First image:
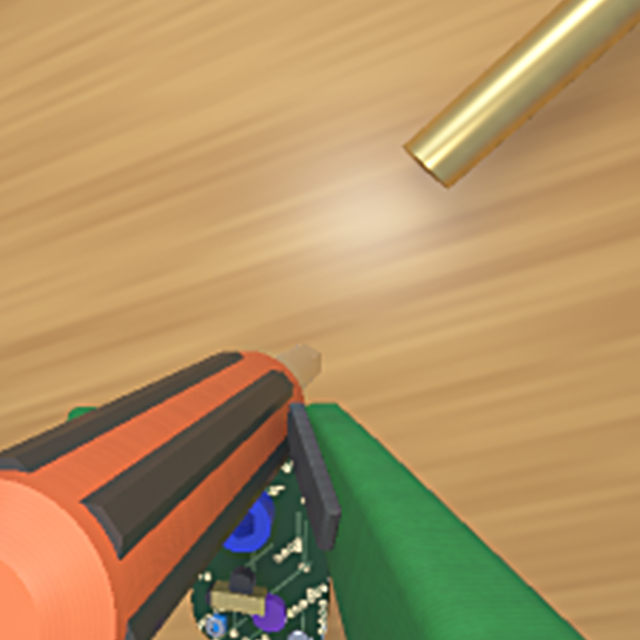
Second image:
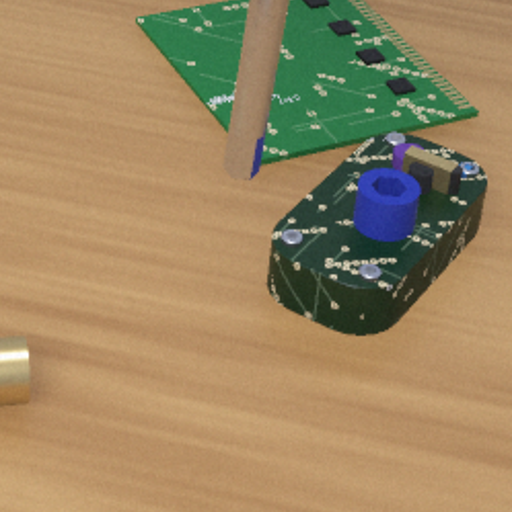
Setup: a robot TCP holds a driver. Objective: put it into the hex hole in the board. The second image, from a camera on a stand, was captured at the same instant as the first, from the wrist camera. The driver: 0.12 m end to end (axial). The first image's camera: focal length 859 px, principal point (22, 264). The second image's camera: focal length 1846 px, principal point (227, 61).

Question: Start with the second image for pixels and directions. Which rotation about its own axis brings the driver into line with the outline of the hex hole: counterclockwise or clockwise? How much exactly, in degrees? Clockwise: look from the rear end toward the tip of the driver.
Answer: 2° clockwise
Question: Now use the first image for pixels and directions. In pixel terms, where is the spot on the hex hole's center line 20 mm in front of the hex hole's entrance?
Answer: (224, 558)
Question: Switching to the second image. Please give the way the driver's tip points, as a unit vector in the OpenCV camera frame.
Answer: [-0.12, 0.80, 0.59]
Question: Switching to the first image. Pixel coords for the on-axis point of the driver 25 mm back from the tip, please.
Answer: (279, 380)
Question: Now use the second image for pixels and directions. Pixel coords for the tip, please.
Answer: (240, 170)
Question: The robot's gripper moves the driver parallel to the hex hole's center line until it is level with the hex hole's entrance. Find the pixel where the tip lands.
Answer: (232, 252)
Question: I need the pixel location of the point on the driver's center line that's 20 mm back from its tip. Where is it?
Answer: (255, 83)
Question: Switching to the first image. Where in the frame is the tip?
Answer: (304, 361)
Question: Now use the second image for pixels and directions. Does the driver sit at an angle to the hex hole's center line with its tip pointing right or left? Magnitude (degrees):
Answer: 3° left
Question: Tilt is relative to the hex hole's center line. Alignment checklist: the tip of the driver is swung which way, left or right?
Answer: left
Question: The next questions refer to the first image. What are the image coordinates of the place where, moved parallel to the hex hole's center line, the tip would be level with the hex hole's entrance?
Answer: (310, 346)
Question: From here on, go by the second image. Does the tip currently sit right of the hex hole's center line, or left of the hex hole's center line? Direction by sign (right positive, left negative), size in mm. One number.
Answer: -28.4
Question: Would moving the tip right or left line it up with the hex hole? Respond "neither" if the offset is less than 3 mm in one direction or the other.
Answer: right
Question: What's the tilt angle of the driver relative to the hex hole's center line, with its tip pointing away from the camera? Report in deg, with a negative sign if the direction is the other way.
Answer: +4
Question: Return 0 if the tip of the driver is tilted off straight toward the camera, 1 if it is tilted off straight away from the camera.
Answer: 1
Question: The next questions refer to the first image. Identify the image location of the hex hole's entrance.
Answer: (239, 522)
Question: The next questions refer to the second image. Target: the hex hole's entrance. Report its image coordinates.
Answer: (389, 186)
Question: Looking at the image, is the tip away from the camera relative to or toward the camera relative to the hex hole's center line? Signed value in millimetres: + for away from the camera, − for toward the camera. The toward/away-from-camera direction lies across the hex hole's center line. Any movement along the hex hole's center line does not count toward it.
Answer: -27.8
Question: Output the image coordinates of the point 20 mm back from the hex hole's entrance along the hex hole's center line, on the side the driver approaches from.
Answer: (402, 103)
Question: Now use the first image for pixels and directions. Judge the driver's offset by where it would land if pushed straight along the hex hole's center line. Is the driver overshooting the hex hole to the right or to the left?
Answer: right
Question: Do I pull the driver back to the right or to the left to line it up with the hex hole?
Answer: left
